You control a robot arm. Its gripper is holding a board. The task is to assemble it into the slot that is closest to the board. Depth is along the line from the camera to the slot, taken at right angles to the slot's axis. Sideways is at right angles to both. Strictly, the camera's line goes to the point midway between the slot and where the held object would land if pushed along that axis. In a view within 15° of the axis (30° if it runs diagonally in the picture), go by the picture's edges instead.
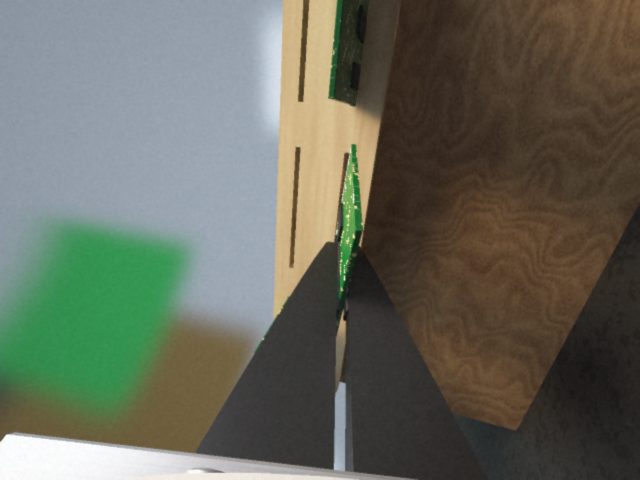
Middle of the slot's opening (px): [339, 220]
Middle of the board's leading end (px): [341, 213]
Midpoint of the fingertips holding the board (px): [342, 247]
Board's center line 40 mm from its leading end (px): [340, 295]
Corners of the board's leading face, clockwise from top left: [350, 145], [355, 146], [334, 263], [330, 263]
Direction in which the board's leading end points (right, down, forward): [0.07, -0.64, 0.77]
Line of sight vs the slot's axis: 21 degrees
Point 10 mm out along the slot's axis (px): [334, 227]
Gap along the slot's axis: 11.3 mm
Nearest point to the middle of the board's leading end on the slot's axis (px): [333, 228]
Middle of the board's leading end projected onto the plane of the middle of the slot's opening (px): [345, 206]
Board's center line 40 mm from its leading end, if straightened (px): [314, 258]
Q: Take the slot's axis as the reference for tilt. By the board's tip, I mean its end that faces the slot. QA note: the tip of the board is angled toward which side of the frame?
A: Left
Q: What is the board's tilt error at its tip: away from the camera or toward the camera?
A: The tip is off by 11° toward the camera.
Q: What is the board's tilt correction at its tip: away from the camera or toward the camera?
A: The tip needs 11° away from the camera.
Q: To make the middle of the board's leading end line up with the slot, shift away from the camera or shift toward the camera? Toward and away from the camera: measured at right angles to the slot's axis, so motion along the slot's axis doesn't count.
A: Away
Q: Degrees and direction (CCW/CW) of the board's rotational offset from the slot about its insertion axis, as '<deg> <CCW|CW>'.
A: 3 CW
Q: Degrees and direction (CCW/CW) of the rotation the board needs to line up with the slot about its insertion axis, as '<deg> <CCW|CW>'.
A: 3 CCW
